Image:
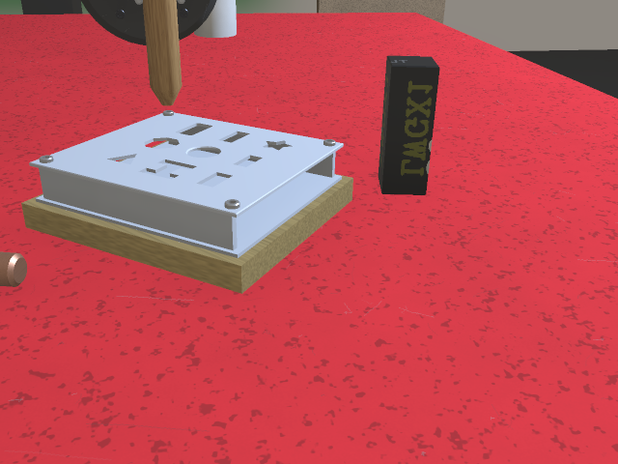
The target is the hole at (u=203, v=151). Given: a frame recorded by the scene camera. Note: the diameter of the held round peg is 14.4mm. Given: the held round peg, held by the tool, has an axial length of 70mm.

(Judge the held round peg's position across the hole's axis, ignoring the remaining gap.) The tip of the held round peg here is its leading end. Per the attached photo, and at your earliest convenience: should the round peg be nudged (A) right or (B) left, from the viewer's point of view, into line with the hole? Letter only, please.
A

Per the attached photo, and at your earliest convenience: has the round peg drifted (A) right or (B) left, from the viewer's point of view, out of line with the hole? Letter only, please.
B

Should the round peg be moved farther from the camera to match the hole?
Yes

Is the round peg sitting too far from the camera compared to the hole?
No

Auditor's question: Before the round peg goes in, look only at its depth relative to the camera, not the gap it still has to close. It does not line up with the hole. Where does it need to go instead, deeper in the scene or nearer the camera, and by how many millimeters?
Deeper in the scene, 6.4 mm
